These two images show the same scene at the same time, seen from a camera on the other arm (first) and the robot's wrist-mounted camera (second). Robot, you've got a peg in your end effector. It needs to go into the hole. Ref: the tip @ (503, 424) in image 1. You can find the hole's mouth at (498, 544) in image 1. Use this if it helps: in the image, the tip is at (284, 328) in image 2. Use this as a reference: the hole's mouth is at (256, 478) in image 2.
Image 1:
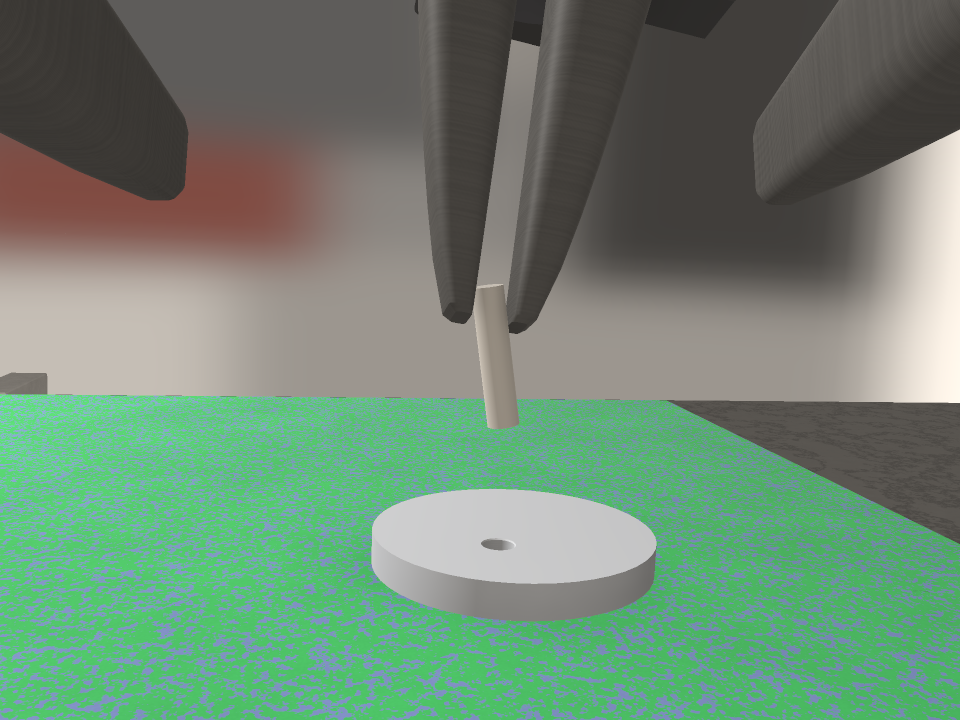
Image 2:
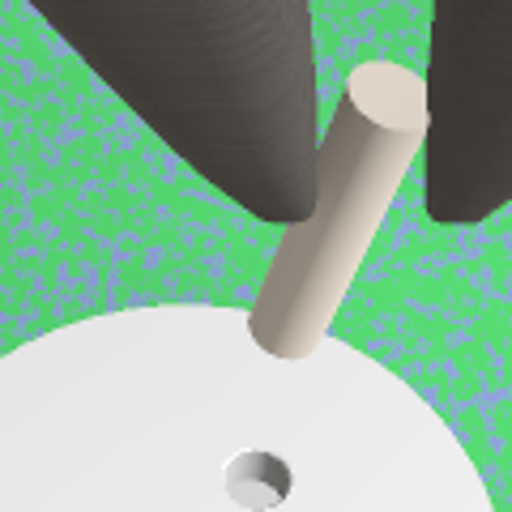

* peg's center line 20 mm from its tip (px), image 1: (495, 357)
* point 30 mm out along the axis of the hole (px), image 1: (502, 446)
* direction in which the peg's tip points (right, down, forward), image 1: [0.12, 0.98, 0.17]
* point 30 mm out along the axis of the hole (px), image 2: (277, 362)
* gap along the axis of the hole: 36.7 mm
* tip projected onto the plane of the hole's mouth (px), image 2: (258, 474)
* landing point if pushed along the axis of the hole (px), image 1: (498, 544)

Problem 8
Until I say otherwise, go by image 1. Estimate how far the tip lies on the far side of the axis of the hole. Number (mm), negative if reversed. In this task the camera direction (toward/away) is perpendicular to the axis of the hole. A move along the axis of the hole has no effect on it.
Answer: -0.7

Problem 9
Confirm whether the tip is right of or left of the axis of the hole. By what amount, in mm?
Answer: left, 0.1 mm

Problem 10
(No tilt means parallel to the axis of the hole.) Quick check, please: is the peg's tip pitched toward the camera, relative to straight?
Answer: No

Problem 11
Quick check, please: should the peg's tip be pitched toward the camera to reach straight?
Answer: Yes

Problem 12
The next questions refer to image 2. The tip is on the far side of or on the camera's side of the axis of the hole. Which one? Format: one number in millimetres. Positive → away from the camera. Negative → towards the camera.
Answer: 0.7

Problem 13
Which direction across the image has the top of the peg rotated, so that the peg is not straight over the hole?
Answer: Right

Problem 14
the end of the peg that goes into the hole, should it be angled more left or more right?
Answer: right
